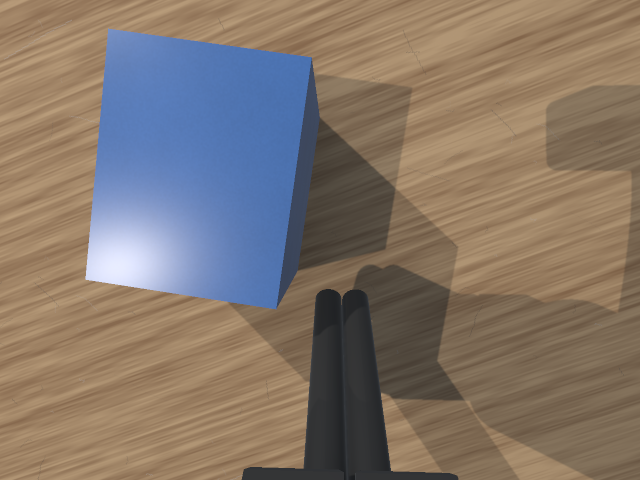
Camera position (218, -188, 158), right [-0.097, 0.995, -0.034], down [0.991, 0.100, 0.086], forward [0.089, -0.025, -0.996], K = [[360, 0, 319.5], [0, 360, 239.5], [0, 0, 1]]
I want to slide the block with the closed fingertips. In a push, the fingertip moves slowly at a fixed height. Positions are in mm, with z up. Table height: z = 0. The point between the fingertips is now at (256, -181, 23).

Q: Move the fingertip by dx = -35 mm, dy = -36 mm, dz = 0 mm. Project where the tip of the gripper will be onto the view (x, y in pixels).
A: (255, 208)

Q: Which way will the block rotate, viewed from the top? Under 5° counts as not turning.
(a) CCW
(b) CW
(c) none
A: b

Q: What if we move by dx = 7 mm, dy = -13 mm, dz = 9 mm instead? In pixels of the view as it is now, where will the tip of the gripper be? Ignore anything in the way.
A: (303, 332)

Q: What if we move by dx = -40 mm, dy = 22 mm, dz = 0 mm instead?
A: (412, 211)
